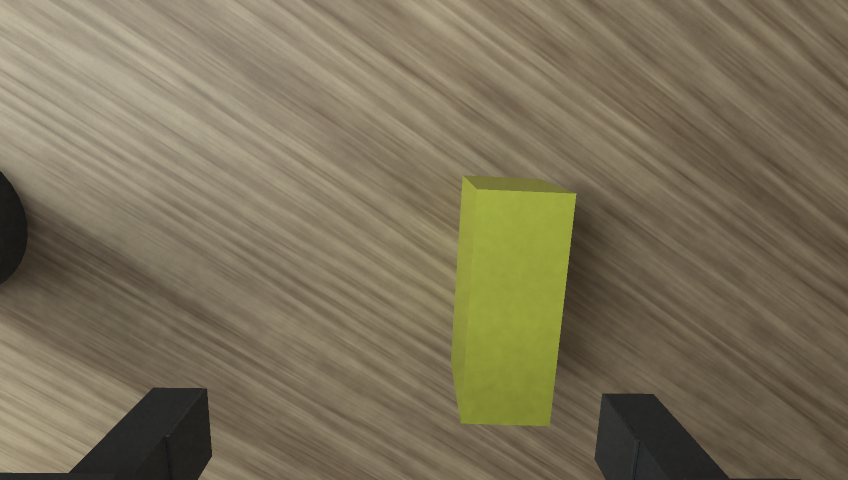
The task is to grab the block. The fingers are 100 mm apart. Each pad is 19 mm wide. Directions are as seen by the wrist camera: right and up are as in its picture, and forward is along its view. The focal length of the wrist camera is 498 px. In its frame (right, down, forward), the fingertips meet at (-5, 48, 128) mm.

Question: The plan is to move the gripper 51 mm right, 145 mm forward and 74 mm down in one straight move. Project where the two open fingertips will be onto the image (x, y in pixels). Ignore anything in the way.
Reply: (418, 459) and (598, 461)

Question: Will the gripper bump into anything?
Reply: No
